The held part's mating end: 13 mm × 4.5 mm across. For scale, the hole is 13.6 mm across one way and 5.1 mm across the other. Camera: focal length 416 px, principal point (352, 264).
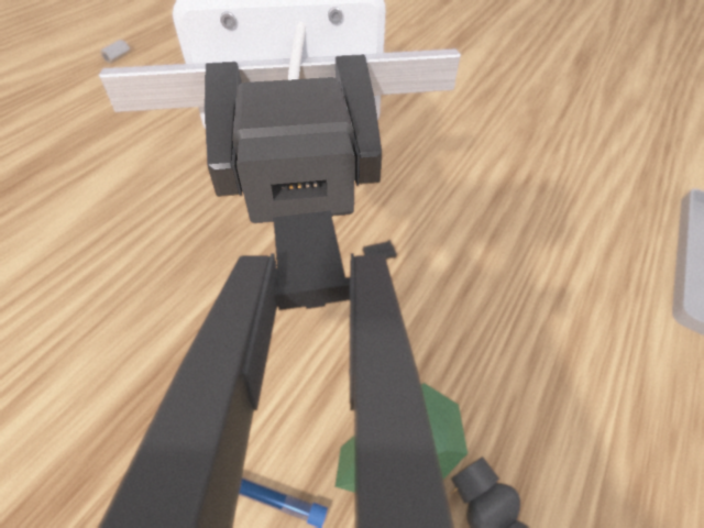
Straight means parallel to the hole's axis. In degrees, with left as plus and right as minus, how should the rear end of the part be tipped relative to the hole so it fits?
+2°
